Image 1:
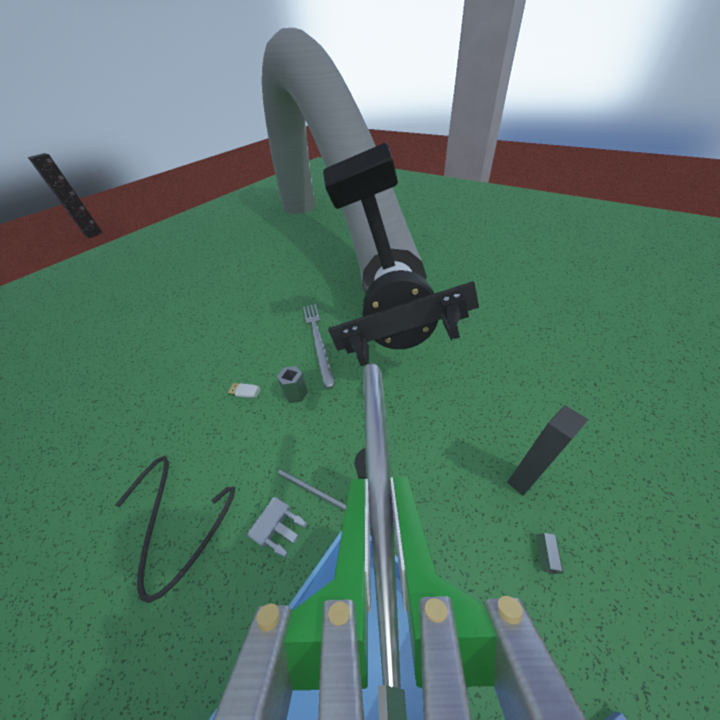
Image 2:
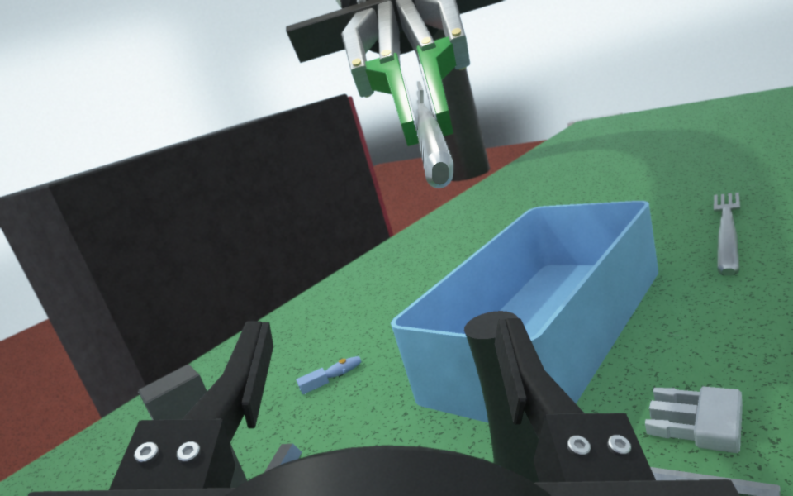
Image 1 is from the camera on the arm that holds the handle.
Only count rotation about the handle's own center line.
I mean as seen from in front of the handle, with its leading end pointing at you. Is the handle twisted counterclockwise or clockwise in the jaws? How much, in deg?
clockwise, 15 degrees
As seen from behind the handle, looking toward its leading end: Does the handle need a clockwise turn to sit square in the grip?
yes
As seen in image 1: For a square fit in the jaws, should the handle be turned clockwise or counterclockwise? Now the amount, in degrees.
clockwise, 15 degrees
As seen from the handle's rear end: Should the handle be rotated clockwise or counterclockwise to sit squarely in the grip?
clockwise
